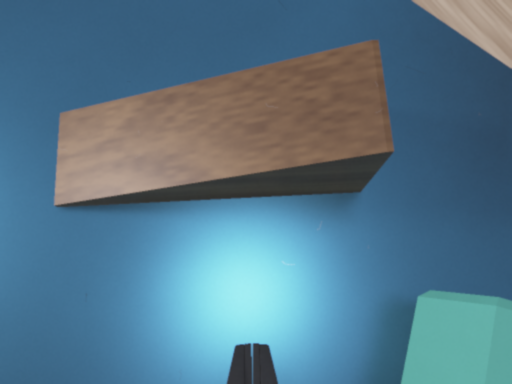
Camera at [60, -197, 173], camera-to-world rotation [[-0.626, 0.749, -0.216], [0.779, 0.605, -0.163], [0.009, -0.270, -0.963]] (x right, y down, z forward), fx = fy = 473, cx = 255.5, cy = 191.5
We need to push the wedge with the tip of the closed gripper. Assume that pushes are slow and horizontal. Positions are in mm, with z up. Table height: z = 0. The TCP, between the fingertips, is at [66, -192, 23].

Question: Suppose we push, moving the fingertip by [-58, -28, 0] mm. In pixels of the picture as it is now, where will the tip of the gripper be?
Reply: [295, 154]

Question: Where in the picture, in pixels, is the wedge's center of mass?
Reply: [251, 136]

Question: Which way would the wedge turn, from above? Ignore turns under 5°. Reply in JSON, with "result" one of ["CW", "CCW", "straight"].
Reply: {"result": "CCW"}

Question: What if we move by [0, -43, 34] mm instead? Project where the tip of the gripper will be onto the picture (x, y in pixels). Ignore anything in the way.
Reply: [113, 244]

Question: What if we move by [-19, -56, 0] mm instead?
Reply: [156, 190]
